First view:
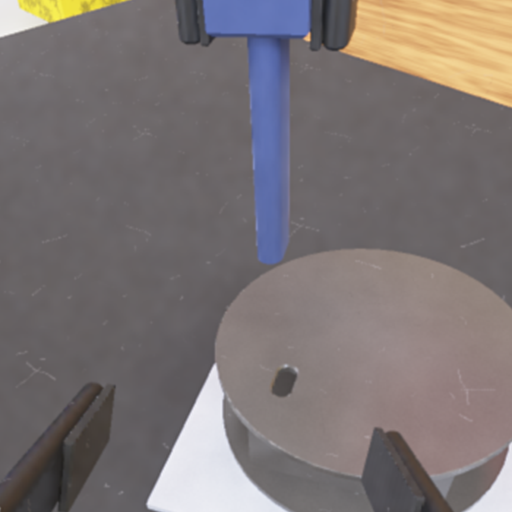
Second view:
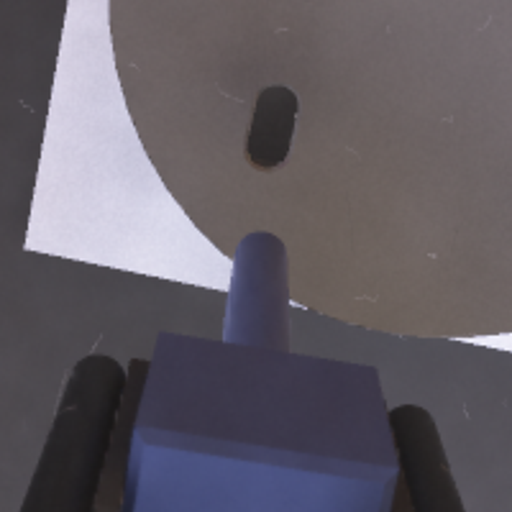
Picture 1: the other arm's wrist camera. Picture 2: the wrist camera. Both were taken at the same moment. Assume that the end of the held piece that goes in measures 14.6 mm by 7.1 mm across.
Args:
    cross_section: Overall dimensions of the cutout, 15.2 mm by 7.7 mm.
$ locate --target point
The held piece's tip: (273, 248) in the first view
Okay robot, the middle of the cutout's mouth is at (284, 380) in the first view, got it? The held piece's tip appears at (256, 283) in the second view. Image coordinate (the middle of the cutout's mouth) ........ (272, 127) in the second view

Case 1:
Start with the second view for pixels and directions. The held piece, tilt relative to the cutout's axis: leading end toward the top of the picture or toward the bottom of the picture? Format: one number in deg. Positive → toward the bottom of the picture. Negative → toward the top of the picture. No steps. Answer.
0
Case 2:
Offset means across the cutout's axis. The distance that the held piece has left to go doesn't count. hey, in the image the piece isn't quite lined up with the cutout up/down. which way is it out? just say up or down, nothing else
down
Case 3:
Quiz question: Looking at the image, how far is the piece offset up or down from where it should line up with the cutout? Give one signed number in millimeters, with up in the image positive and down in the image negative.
-10 mm
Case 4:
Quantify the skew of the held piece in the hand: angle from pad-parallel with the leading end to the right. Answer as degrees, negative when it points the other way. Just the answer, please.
1
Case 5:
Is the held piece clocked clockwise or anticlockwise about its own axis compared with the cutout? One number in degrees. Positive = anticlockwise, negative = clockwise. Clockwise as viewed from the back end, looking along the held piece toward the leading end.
3
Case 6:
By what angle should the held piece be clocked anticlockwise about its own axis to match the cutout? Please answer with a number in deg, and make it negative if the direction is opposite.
-3
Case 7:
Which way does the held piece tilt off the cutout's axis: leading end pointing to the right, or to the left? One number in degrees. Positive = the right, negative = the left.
0
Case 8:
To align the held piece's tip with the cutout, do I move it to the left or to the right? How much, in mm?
3 mm right
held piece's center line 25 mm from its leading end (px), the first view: (271, 164)
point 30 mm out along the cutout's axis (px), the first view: (284, 322)
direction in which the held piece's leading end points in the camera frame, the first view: [0.07, 0.68, 0.73]
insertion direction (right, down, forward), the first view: [0.06, 0.67, 0.74]
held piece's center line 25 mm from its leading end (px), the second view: (253, 341)
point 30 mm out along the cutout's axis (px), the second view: (274, 158)
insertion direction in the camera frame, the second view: [0.02, -0.28, 0.96]
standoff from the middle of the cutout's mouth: 68 mm
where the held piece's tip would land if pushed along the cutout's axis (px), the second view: (257, 181)
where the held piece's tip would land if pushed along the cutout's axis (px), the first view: (275, 400)
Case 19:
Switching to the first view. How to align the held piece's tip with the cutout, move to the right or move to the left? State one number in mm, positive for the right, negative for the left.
3
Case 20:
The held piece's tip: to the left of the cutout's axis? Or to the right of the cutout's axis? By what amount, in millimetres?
3 mm left
